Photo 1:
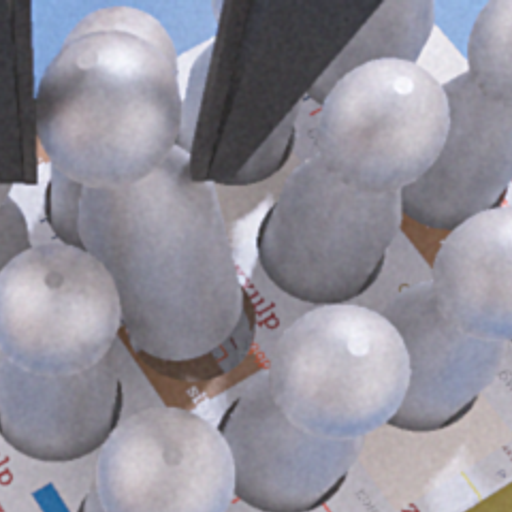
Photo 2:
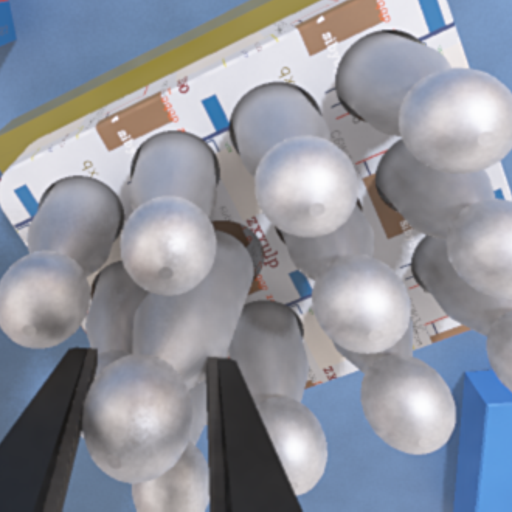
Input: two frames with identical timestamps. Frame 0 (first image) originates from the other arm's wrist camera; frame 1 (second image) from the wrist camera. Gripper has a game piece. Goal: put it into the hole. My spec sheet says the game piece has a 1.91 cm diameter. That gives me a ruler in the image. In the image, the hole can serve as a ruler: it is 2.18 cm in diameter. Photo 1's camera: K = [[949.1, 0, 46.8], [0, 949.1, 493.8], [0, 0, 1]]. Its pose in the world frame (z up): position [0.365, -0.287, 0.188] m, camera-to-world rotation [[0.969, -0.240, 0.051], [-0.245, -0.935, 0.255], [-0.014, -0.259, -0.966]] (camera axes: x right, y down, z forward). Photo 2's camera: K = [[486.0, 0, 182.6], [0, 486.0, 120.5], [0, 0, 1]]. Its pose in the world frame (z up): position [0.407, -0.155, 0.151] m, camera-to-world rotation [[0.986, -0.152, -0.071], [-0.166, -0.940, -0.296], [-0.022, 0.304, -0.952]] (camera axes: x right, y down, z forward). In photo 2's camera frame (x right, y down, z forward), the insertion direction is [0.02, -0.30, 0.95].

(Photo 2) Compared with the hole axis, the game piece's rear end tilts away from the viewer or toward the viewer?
toward

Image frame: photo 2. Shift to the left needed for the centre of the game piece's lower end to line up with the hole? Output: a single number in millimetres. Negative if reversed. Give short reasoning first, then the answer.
Leading end at x=215, y=265, hole at x=221, y=257
Gap along the axis ≈ 4.0 mm
Pushed straight in, it lands at x=215, y=255
Its miss has a component of 6.5 px to the left
Scale that way ≈ 3.92 px/mm
Offset = 6.5 / 3.92 = 1.7 mm
So: -1.7

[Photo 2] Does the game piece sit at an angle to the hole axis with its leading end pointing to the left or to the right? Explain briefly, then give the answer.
Leading end at x=215, y=265
50 mm back along its center line: x=132, y=425
If it were straight, that would be at x=229, y=461
The difference has a component of 94.3 px to the left
At about 6.61 px/mm, that's 94.3 / 6.61 = 14.3 mm
Its rear end leans asin(14.3 / 50) = 17° that way, so its leading end points to the right
So: right
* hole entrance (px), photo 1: x=190, y=320
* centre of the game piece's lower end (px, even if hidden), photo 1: x=183, y=307
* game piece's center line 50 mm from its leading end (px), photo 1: x=103, y=99
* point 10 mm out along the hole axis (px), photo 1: x=199, y=292
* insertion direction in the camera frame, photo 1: [0.01, 0.26, 0.97]
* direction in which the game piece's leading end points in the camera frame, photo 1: [0.31, 0.30, 0.90]
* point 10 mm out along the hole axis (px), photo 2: x=223, y=282
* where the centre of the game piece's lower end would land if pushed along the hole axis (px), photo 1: x=180, y=318

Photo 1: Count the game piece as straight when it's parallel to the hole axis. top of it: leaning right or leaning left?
left

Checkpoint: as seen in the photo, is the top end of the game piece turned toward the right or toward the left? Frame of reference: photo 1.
left
